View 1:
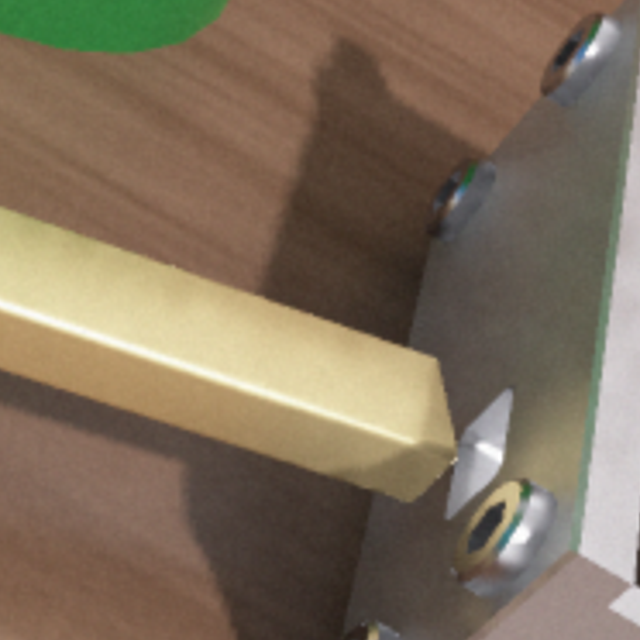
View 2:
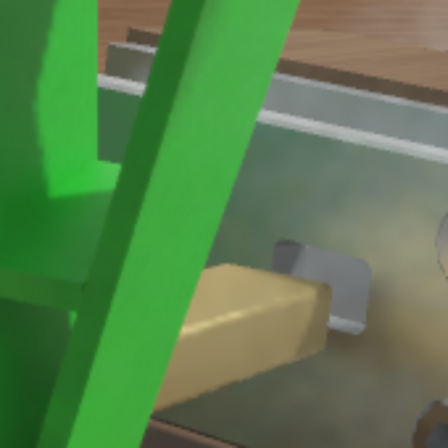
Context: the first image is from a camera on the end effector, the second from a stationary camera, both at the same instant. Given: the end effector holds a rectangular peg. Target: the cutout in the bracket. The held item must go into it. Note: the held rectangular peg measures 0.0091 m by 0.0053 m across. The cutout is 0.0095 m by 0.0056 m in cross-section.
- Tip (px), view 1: [426, 431]
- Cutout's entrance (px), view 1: [479, 452]
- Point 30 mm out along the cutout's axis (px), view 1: [76, 217]
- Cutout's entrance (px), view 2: [318, 286]
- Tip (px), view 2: [273, 307]
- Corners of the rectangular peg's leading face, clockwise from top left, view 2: [221, 261], [335, 283], [326, 353], [212, 330]
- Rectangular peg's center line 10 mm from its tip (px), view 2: [220, 323]
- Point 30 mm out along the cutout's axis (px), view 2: [28, 312]
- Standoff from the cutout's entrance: 3.0 mm
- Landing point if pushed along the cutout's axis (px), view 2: [299, 304]
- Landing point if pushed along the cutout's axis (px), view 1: [465, 454]

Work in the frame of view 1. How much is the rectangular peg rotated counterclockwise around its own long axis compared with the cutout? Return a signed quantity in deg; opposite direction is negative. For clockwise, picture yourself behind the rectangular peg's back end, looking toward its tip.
0

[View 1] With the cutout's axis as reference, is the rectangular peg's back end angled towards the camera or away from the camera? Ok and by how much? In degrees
Towards, 16°

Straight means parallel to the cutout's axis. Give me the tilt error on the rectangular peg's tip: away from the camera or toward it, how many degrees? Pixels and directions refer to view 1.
Away from the camera, 16°

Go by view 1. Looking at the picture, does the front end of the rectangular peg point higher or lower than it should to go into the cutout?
higher

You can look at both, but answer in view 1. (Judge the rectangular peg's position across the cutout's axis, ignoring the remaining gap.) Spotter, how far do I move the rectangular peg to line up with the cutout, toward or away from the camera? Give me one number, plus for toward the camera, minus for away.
+2.3 mm
